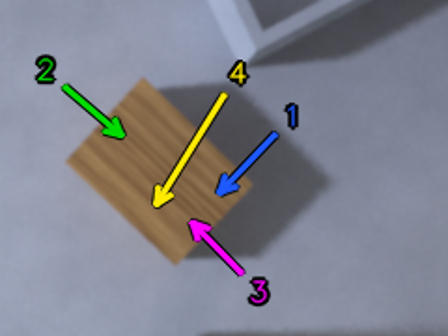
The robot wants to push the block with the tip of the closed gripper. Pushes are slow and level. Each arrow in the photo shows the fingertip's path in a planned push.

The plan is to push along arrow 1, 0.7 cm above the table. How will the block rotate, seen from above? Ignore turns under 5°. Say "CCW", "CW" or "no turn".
CW
